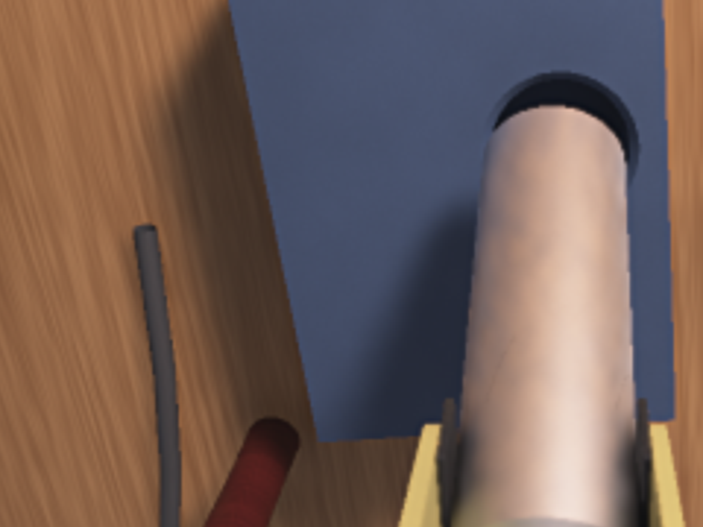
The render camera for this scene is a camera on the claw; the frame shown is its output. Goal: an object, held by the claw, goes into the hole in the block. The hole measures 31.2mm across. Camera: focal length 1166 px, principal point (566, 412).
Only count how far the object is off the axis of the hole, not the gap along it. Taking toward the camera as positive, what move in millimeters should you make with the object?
-3.0 mm
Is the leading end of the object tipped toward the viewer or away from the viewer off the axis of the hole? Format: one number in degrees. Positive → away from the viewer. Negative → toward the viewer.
-20.4
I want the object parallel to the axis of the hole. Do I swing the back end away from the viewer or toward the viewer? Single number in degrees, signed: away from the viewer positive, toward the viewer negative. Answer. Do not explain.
-20.4
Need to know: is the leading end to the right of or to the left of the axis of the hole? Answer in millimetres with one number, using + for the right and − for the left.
-1.4
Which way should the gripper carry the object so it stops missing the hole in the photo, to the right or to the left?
It should carry it to the right.
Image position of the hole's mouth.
(560, 151)
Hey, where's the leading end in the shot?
(553, 160)
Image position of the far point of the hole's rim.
(558, 218)
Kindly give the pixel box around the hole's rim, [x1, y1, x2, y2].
[490, 81, 630, 218]
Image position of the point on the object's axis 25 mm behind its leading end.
(551, 240)
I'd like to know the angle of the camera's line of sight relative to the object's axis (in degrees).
37.5
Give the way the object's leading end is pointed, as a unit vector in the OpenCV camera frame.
[0.01, -0.76, 0.65]
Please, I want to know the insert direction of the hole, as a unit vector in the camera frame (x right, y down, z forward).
[0.00, -0.49, 0.87]
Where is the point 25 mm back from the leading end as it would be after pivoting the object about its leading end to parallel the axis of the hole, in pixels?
(552, 200)
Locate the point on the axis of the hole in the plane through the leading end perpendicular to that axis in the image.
(560, 174)
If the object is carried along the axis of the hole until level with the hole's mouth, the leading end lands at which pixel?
(554, 138)
